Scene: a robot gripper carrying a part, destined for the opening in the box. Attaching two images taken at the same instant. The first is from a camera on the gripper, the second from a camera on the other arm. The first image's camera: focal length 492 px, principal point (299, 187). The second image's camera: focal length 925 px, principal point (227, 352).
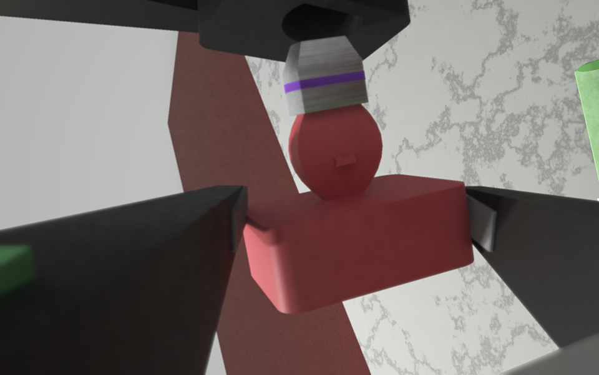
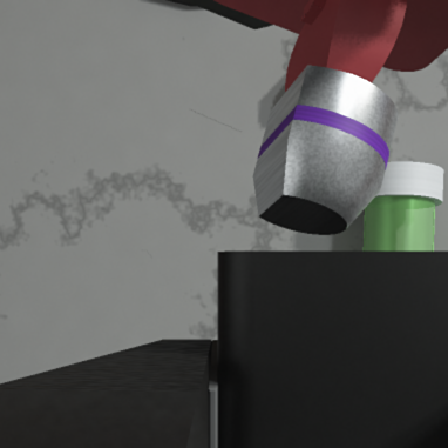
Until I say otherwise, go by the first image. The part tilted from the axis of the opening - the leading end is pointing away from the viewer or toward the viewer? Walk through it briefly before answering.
If it were straight, the part would be seen about 62° from end-on
It's seen about 82° from end-on
Its back end leans 82 - 62 = 20° away from the viewer, so its leading end points toward the viewer
Answer: toward
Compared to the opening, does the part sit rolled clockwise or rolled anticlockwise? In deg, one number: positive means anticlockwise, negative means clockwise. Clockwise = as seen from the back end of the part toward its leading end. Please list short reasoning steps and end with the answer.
Across its leading end, its midline runs from (291, 45) to (343, 38)
Matched to the opening, that would run from (293, 44) to (340, 39)
So it's rolled about 13° anticlockwise
Answer: 13
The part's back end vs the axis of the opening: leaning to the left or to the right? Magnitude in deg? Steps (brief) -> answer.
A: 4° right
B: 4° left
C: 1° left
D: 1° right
Leading end at (317, 41)
50 mm back along its center line: (348, 227)
If it were straight, that would be at (334, 233)
The difference has a component of 14.4 px to the right
At about 3.92 px/mm, that's 14.4 / 3.92 = 3.7 mm
Its back end leans asin(3.7 / 50) = 4° that way, so its leading end points to the left
Answer: A
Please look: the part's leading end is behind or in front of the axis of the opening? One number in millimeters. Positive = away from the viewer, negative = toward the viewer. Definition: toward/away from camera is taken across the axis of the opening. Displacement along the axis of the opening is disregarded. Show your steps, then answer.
The first image: leading end at (317, 41), opening at (322, 23)
The second image: leading end at (297, 215), opening at (295, 256)
Let g be the gap along the axis, d the offset away from the first image's camera, and s the offset to the right in the first image
s ≈ -1.7 mm
In the first image it looks 4.4 mm out along the axis: 0.86 g + 0.5 d = 4.4
In the second image it looks 0.2 mm across the axis (right is positive): 0.8 d - 0.6 s = 0.2
Solving: g = 5.7 mm, d = -1.0 mm
Answer: -1.0
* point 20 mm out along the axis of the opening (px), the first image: (329, 94)
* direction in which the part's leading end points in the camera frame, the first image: [-0.17, -0.98, -0.13]
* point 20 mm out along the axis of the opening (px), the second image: (296, 116)
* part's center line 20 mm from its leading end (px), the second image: (329, 88)
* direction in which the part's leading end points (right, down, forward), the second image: [-0.25, 0.95, -0.17]
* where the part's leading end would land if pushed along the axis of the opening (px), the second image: (297, 255)
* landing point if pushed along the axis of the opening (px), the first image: (316, 21)
